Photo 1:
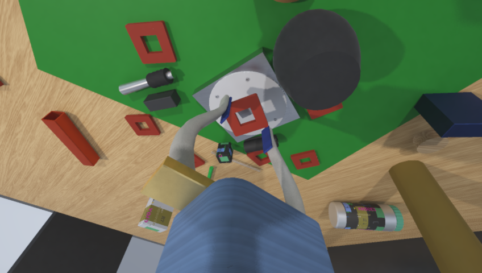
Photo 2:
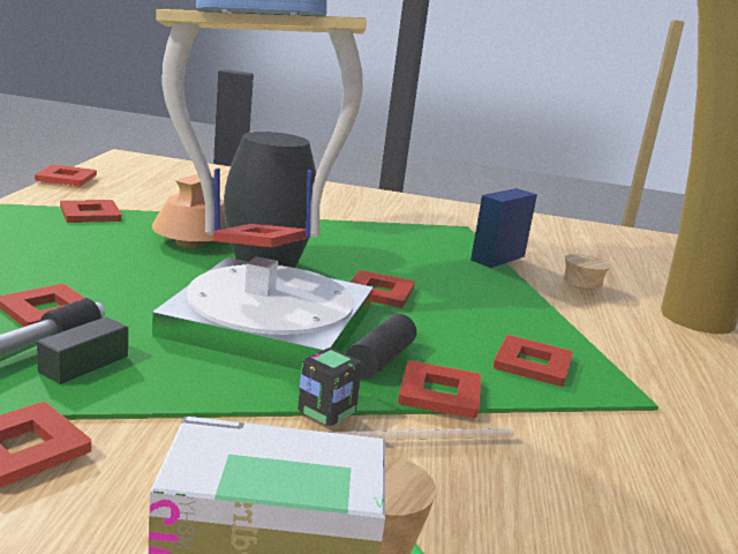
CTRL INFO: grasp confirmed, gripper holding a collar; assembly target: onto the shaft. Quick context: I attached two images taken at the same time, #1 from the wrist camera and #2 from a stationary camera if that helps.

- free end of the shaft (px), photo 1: x=244, y=112
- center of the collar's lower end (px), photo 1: x=245, y=114
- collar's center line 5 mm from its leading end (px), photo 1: x=245, y=117
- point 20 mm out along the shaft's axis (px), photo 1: x=242, y=124
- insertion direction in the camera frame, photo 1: [0.08, -0.72, 0.69]
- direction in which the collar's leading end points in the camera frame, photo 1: [0.03, -0.59, 0.81]
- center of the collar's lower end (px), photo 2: x=260, y=239
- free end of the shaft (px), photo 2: x=262, y=262
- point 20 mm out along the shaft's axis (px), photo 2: x=265, y=227
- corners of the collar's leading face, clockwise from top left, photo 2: x=211, y=240, x=250, y=232, x=307, y=238, x=272, y=247
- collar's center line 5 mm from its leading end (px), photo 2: x=260, y=230
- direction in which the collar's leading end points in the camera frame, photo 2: [-0.03, 0.98, 0.19]
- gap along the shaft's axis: 11.2 mm
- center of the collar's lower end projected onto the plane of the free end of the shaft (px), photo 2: x=259, y=258
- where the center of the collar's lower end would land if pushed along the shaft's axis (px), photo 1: x=246, y=108
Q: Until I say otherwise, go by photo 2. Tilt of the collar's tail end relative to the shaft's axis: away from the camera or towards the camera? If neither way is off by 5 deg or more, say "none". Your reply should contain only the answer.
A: away
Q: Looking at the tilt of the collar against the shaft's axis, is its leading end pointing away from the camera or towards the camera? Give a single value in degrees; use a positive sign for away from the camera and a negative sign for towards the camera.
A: -10
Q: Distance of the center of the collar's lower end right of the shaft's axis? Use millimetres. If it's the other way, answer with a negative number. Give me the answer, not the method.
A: -1.9
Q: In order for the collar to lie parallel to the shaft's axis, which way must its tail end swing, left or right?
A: right
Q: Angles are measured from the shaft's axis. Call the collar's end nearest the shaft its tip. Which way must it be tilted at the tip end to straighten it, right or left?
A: left
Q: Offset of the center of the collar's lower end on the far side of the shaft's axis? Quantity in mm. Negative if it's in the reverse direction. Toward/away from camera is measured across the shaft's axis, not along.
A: 5.7
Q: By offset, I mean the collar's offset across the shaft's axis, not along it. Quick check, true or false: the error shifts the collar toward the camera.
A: False
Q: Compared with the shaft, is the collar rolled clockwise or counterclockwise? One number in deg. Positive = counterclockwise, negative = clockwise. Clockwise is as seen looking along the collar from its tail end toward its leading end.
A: -11
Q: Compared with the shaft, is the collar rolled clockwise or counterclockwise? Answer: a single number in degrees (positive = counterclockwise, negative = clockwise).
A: -11
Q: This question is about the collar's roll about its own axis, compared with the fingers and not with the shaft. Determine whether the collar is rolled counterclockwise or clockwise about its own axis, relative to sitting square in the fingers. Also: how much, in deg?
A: clockwise, 28 deg
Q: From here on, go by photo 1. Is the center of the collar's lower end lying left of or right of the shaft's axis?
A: right
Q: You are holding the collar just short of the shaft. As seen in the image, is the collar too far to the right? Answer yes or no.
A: Yes
